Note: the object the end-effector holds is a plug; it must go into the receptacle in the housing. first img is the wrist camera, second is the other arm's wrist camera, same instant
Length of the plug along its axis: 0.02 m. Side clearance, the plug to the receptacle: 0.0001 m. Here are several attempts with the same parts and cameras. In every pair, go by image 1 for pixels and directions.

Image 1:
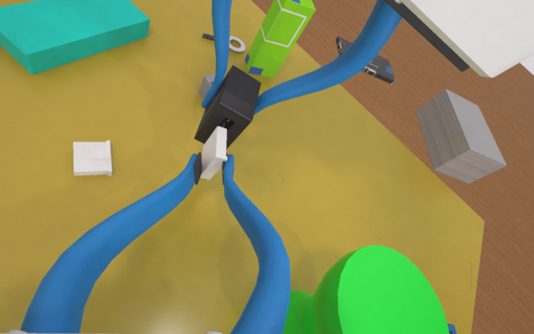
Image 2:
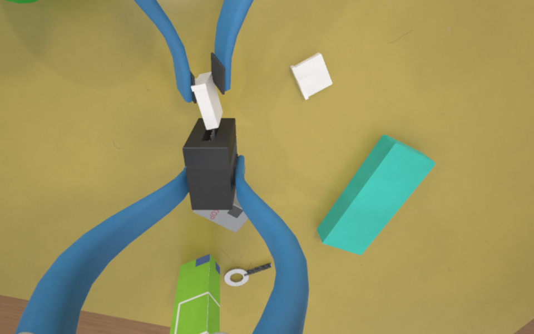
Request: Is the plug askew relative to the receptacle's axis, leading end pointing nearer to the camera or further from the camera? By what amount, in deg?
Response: Nearer, 3°
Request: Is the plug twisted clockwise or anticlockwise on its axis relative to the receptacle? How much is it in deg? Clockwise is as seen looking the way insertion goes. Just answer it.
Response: Anticlockwise, 2°
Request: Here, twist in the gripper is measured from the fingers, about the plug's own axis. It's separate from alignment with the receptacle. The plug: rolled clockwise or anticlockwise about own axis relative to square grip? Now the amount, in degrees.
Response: Clockwise, 30°
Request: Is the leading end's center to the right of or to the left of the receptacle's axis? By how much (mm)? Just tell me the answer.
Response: Left, 2.4 mm
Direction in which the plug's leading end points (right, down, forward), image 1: [-0.04, -0.86, 0.51]
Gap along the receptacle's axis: 3.7 mm

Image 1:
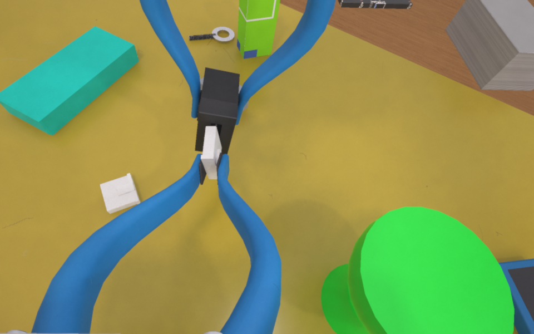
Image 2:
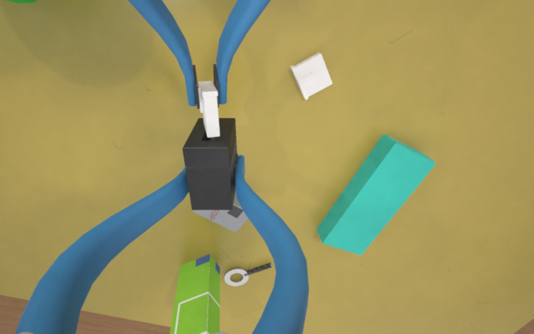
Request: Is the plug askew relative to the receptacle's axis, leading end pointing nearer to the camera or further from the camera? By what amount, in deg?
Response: Nearer, 4°
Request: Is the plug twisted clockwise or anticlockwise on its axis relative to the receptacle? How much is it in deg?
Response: Anticlockwise, 15°
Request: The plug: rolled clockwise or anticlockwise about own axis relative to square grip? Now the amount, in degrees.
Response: Anticlockwise, 1°
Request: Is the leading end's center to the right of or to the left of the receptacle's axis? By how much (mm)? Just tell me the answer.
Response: 0.0 mm
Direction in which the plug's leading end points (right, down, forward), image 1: [0.01, -0.89, 0.47]
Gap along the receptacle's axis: 0.8 mm

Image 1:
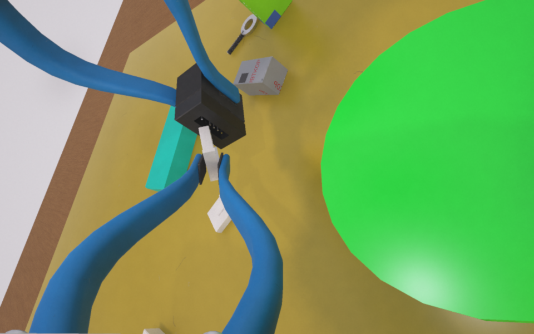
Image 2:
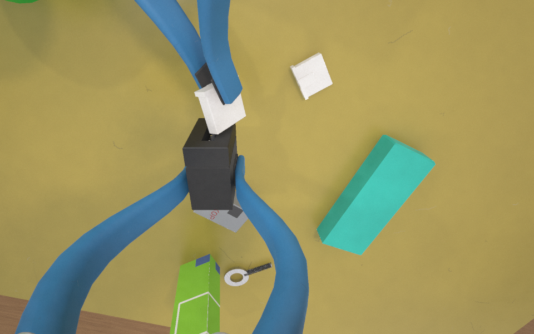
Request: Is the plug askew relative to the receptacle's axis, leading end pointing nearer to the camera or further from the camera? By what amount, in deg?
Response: Further, 8°
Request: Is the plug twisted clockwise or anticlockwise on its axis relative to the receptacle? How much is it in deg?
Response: Clockwise, 35°
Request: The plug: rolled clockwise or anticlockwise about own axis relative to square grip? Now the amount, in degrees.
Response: Anticlockwise, 3°
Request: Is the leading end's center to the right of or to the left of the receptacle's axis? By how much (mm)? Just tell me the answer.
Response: Left, 2.8 mm
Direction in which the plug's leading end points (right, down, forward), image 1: [-0.27, -0.74, 0.62]
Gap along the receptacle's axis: 1.7 mm

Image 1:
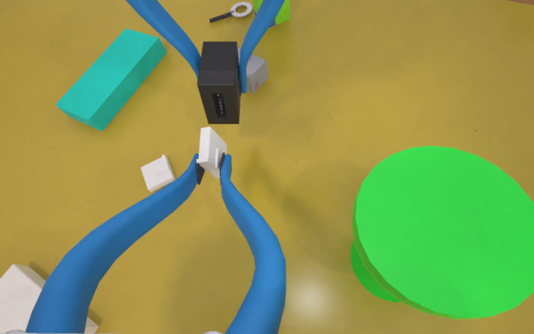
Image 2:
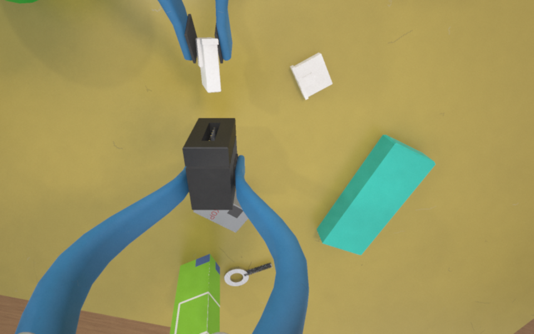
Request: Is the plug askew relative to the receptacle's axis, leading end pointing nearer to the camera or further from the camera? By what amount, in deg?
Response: Nearer, 5°
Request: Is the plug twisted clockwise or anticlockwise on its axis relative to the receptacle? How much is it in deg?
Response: Anticlockwise, 17°
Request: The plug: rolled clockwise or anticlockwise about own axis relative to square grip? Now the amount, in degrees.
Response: Anticlockwise, 18°
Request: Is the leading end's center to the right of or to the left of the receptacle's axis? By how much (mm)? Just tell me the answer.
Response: Left, 1.2 mm
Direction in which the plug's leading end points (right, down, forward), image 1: [-0.01, -0.92, 0.38]
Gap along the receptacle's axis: 19.8 mm

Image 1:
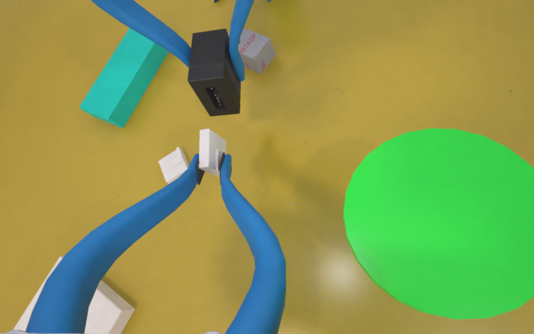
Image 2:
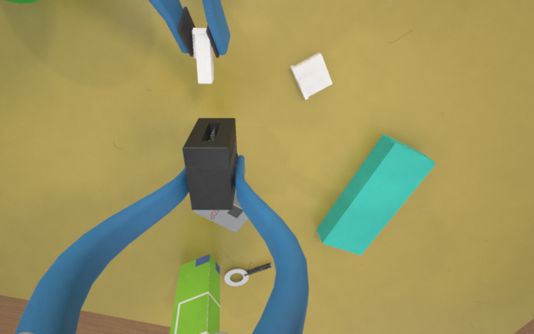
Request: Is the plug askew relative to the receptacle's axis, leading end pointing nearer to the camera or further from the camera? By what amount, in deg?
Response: Nearer, 8°
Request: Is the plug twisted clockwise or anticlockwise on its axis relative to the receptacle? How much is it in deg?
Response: Anticlockwise, 7°
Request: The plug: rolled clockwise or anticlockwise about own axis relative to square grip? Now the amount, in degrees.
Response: Anticlockwise, 17°
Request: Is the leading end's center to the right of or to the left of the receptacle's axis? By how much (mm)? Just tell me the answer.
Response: 0.0 mm
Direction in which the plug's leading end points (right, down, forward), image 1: [-0.03, -0.97, 0.22]
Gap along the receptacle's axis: 22.9 mm
